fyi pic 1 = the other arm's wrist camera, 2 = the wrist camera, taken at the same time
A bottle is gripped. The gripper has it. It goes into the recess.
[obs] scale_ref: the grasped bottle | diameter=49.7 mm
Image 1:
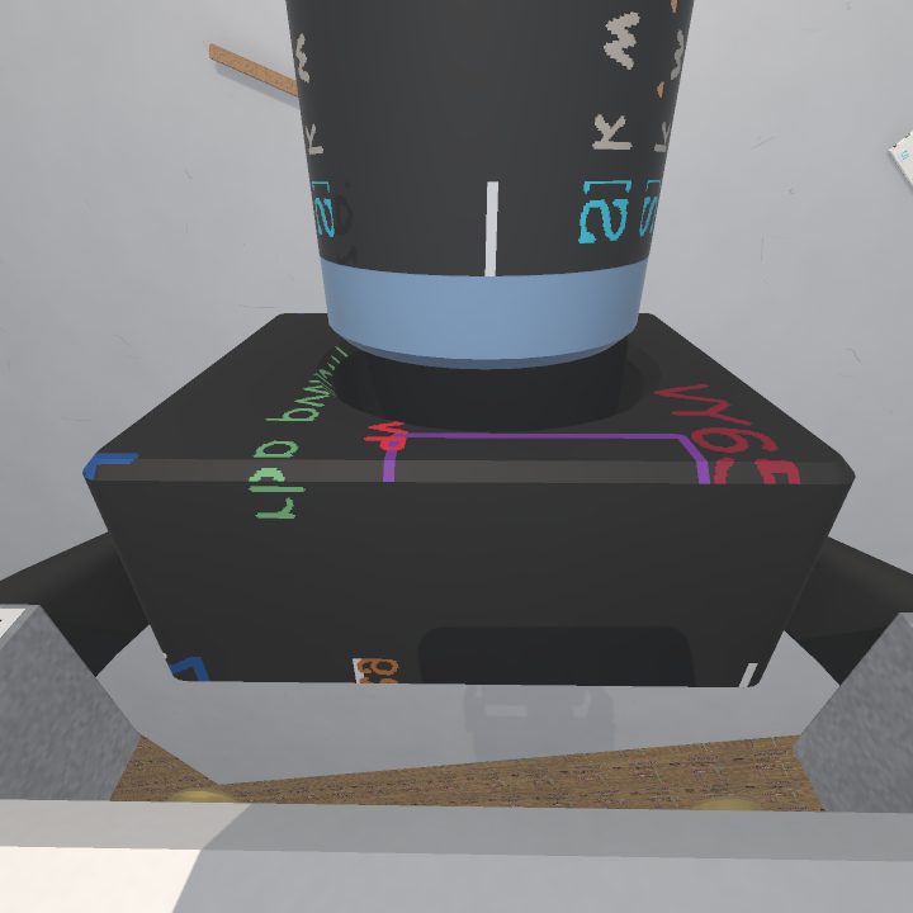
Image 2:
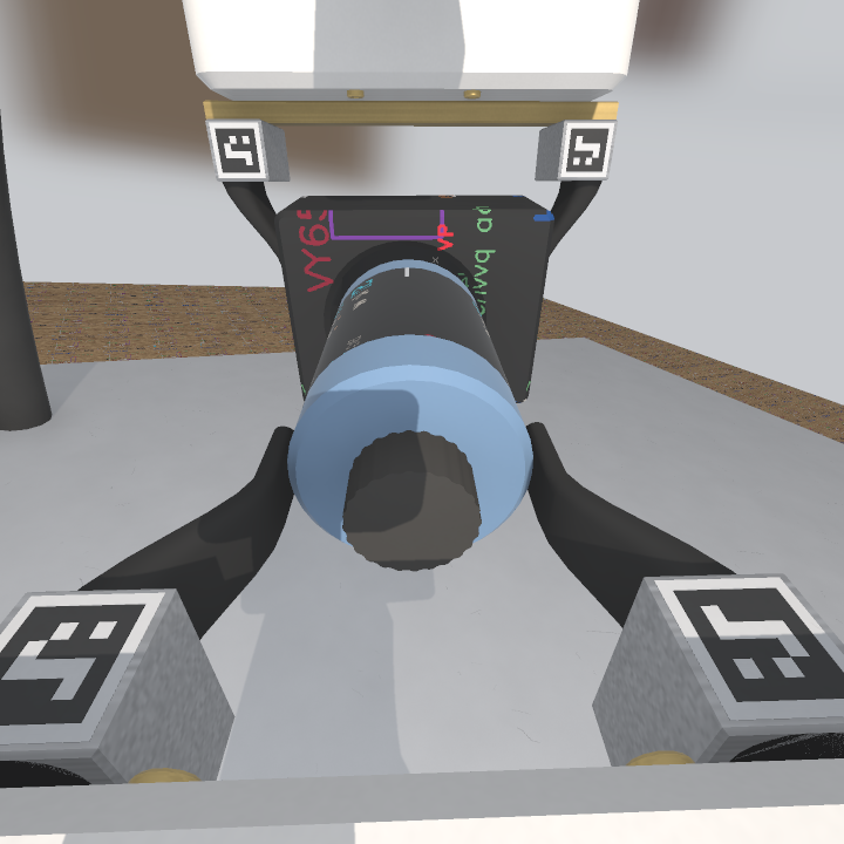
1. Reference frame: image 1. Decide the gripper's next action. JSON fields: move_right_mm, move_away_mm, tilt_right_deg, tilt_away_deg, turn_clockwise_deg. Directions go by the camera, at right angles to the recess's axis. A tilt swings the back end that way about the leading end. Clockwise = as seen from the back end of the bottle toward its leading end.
{"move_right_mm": 1.1, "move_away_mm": 0.1, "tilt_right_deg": 0, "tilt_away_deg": 0, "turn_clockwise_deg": 0}
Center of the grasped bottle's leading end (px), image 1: (480,323)
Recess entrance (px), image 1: (486,357)
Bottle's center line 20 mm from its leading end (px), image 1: (482,188)
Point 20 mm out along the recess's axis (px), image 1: (489,232)
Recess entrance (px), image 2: (405,326)
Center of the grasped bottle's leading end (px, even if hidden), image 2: (408,332)
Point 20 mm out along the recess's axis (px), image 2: (405,349)
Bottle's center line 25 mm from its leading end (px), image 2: (409,364)
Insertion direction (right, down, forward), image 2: [-0.03, -0.54, 0.84]
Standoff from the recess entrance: 6 mm
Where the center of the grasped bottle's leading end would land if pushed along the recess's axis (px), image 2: (408,326)
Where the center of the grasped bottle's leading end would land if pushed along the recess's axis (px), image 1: (479,357)
